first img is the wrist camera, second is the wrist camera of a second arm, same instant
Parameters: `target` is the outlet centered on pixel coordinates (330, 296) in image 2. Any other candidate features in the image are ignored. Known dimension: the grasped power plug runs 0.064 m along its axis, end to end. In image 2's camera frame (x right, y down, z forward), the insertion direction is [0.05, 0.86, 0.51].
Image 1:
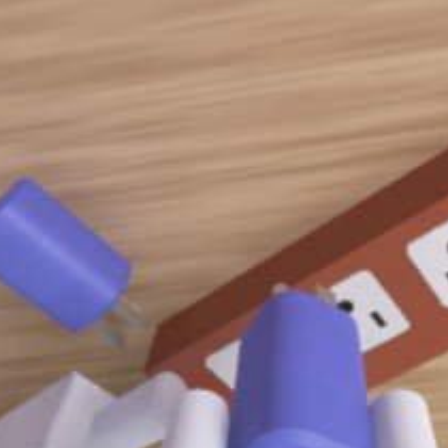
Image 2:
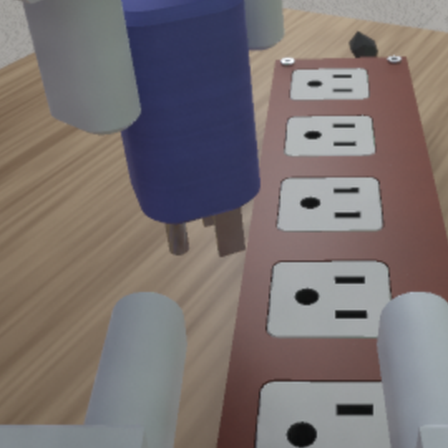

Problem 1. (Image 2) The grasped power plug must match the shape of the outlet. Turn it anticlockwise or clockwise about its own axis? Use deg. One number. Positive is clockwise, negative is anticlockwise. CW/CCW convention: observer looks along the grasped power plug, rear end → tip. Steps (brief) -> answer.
Across its tip, its midline runs from (170, 253) to (235, 234)
Matched to the outlet, that would run from (169, 244) to (237, 243)
So it's rolled about 25° anticlockwise
Final answer: 25

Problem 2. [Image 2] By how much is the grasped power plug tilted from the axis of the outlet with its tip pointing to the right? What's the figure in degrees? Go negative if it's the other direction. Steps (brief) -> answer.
Tip at (203, 243)
50 mm back along its center line: (175, 50)
If it were straight, that would be at (178, 50)
The difference has a component of 2.7 px to the left
At about 4.91 px/mm, that's 2.7 / 4.91 = 0.5 mm
Its rear end leans asin(0.5 / 50) = 1° that way, so its tip points to the right
Final answer: 1
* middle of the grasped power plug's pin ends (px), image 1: (298, 297)
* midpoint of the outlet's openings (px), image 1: (354, 318)
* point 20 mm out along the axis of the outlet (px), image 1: (360, 358)
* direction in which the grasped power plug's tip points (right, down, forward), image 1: [0.00, -0.57, 0.82]
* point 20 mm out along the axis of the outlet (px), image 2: (328, 233)
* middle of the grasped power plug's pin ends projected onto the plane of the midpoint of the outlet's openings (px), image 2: (211, 303)
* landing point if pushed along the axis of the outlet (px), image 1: (297, 261)

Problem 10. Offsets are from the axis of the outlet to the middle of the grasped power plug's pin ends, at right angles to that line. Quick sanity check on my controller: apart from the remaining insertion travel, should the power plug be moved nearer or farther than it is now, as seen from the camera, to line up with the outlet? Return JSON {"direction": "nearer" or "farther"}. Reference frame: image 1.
{"direction": "farther"}

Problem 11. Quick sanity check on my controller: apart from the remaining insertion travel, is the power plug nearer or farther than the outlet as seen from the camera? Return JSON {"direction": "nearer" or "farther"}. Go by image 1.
{"direction": "nearer"}
